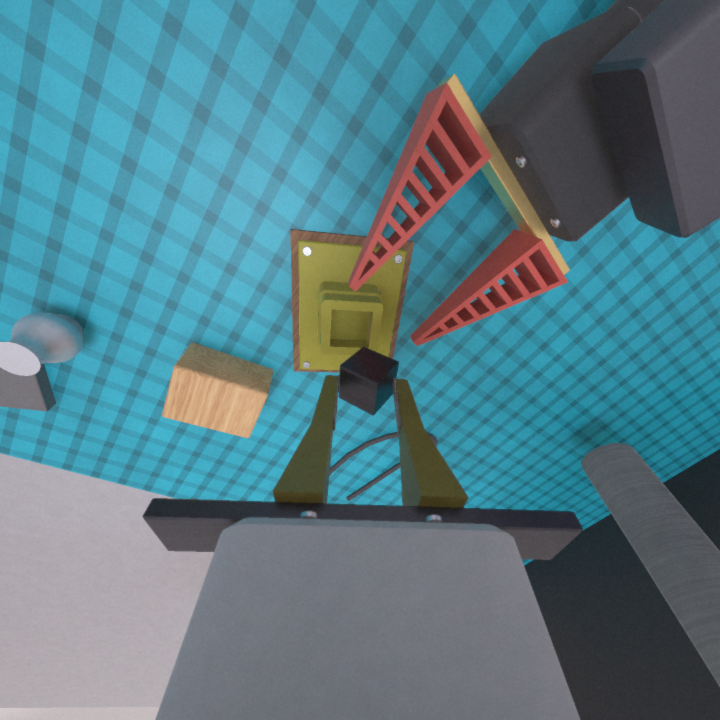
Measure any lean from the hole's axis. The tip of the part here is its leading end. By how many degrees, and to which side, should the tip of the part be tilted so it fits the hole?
40° to the left

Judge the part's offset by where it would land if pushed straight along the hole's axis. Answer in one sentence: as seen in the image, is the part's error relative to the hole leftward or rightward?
Its error is rightward.
